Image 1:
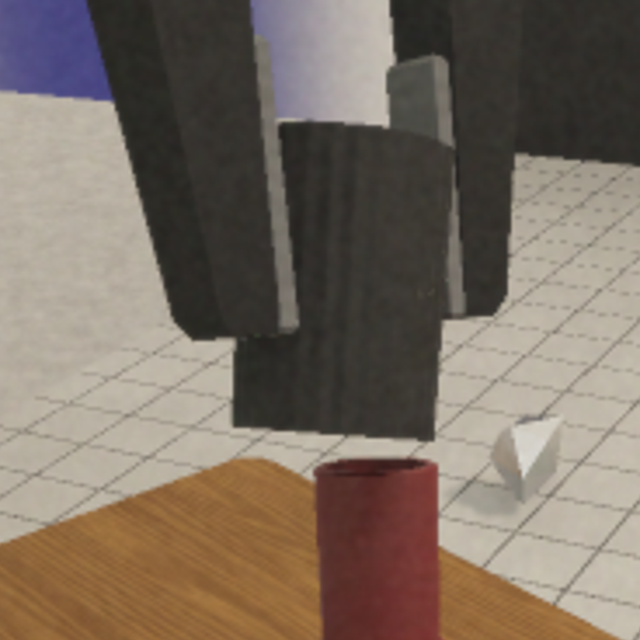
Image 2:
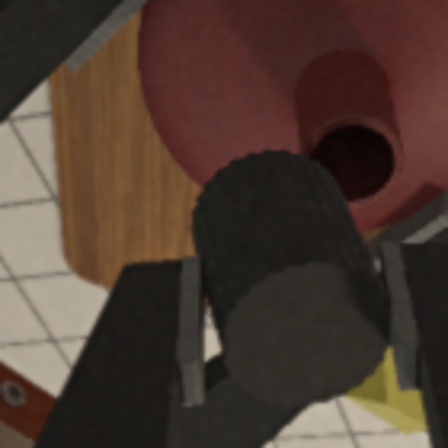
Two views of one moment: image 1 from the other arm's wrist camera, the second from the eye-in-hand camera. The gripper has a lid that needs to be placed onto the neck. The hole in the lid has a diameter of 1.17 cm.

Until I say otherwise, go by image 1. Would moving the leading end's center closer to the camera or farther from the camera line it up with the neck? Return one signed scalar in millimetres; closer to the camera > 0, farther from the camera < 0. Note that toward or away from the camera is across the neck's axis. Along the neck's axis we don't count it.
-9.1
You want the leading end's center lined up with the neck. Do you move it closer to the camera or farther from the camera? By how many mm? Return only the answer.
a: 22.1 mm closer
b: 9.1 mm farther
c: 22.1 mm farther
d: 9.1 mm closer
b
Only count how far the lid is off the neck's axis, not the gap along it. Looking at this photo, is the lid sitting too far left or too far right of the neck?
It's sitting too far left.
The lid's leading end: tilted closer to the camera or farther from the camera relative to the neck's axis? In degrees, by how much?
7 degrees closer
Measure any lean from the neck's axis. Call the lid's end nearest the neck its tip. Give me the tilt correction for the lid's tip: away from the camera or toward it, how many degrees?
Away from the camera, 7°
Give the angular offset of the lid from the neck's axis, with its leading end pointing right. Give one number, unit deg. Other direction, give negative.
-6
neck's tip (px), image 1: (375, 464)
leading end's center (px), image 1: (333, 434)
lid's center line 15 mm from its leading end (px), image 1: (344, 228)
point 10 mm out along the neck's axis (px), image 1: (371, 341)
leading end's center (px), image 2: (268, 220)
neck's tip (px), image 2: (352, 163)
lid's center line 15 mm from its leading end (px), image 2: (296, 302)
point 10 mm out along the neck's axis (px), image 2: (360, 215)
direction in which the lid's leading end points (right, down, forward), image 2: [-0.19, -0.63, 0.75]
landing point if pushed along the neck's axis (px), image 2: (267, 201)
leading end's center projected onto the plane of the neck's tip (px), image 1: (335, 482)
